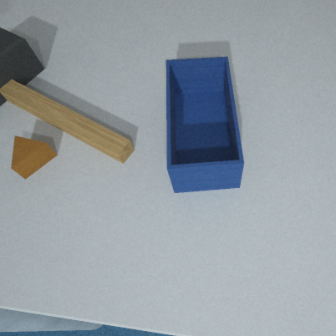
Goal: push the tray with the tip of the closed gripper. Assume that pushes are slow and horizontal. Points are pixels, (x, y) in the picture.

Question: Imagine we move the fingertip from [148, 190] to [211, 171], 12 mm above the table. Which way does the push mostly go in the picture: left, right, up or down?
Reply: right

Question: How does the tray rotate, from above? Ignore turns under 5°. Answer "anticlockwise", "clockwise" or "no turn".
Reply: anticlockwise
